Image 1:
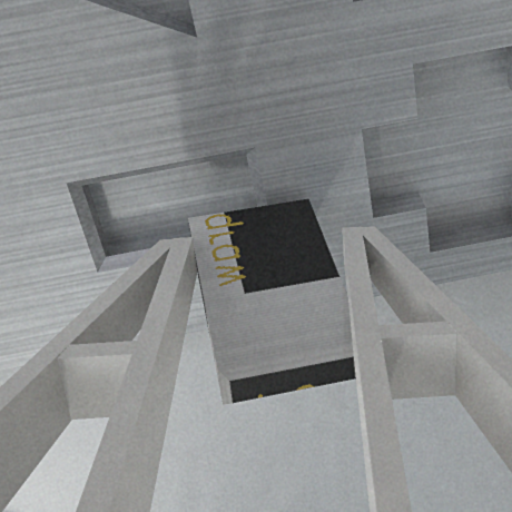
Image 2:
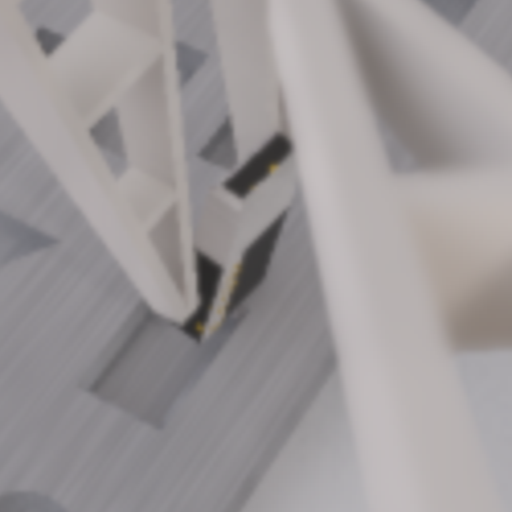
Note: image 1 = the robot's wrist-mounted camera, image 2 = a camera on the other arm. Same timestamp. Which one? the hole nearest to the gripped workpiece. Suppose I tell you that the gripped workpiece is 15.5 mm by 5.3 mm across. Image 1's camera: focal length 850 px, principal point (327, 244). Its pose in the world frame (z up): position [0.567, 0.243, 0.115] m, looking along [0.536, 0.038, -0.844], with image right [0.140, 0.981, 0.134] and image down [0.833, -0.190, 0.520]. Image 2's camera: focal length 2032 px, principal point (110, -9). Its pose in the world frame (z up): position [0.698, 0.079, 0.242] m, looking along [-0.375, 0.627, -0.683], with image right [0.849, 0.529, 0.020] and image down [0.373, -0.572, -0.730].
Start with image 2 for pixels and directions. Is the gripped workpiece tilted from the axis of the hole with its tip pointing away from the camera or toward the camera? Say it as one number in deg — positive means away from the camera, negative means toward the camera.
-1.5
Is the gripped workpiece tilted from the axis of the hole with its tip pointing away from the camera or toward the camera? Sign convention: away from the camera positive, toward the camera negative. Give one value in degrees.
-1.5
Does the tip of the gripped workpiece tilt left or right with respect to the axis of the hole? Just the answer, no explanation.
Left
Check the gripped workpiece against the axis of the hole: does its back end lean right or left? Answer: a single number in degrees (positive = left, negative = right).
-8.5
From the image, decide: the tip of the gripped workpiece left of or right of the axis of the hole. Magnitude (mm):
Right, 6.6 mm
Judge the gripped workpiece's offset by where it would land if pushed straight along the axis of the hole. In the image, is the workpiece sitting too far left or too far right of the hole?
Right
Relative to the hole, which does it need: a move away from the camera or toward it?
toward
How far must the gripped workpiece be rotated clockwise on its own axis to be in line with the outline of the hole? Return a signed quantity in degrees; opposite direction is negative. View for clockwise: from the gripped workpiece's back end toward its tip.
-5.5
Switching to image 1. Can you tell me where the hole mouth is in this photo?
(174, 211)
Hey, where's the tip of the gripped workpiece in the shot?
(249, 220)
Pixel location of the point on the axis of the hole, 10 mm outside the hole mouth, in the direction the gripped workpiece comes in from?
(172, 253)
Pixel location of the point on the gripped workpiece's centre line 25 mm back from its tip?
(288, 355)
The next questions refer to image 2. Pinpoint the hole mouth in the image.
(163, 347)
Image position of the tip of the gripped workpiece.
(215, 305)
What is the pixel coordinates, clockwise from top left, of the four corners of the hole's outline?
(169, 278), (236, 312), (158, 419), (88, 382)
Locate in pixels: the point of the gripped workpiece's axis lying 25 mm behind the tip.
(254, 183)
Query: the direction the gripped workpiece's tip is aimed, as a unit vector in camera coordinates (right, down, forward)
[-0.17, 0.73, 0.66]
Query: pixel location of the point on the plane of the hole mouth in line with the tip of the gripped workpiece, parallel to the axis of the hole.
(215, 310)
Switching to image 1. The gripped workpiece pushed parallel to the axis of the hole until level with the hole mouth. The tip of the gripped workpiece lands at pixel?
(249, 216)
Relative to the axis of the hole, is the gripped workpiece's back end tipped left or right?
Right
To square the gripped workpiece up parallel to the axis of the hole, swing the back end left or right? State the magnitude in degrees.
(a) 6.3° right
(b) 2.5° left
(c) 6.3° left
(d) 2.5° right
c
